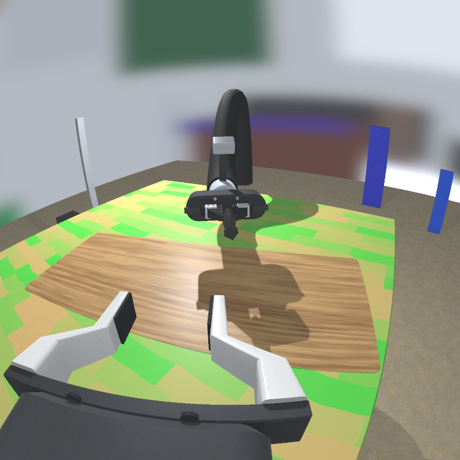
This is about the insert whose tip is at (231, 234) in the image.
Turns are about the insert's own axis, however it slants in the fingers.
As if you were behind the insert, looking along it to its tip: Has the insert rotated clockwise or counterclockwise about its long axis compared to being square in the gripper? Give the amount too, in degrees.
32° counterclockwise
